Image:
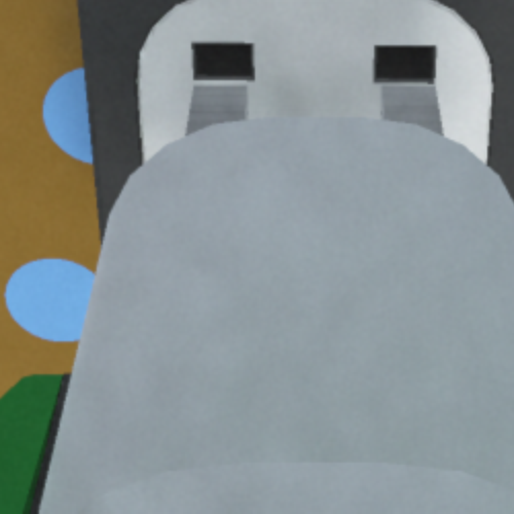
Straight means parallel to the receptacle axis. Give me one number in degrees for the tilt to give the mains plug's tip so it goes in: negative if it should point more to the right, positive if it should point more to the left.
-2°
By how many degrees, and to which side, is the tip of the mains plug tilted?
2° to the left
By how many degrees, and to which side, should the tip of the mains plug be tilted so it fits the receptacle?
2° to the right
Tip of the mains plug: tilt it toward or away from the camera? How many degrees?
Away, 2°
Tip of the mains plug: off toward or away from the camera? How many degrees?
Toward, 2°
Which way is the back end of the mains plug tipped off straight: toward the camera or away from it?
The back end is tipped away from the camera.
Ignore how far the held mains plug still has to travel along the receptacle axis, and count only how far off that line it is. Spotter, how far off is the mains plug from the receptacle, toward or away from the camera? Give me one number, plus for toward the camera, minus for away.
-1.8 mm
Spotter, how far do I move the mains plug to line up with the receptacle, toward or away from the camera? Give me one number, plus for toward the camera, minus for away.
+1.8 mm
